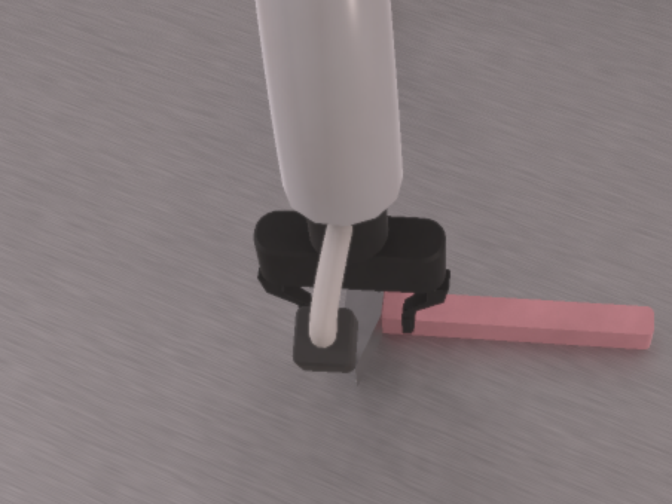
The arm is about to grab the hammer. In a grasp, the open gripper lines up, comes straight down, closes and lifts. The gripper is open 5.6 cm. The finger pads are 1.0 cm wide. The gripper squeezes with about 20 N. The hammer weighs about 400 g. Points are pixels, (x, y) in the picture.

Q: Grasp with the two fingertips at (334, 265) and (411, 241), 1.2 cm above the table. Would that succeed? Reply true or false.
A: false
